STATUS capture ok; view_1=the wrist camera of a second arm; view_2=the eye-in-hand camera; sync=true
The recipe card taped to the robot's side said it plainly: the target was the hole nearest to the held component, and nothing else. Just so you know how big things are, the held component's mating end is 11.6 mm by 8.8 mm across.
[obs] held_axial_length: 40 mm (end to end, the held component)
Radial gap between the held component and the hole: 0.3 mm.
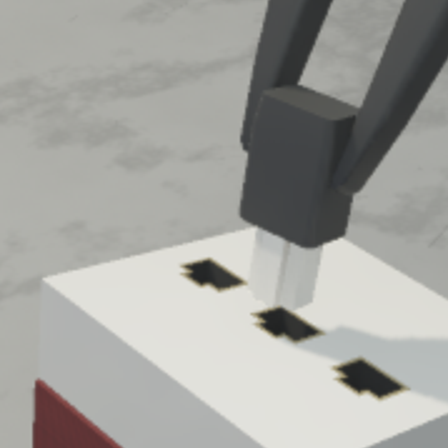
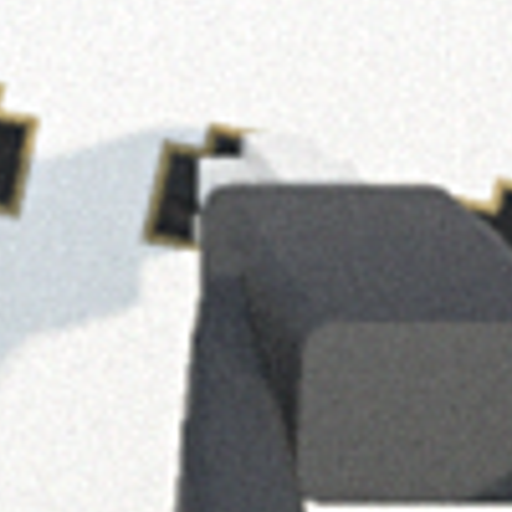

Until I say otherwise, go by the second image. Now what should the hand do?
Tilt the held component's tail end 3 degrees up in the image, pivoting on its tip. Twist it 11 degrees clockwise, as seen from its tail end. Move the held component 1 mm left and 3 mm down in the image. Then push it straight in.
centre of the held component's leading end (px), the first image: (279, 296)
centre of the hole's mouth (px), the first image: (288, 323)
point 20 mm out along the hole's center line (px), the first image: (302, 234)
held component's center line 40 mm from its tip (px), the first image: (314, 101)
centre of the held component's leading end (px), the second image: (272, 199)
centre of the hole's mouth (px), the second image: (234, 206)
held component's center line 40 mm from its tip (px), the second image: (436, 415)
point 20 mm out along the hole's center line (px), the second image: (299, 286)
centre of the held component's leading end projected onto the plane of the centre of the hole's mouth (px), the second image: (252, 176)
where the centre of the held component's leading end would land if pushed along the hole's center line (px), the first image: (275, 325)
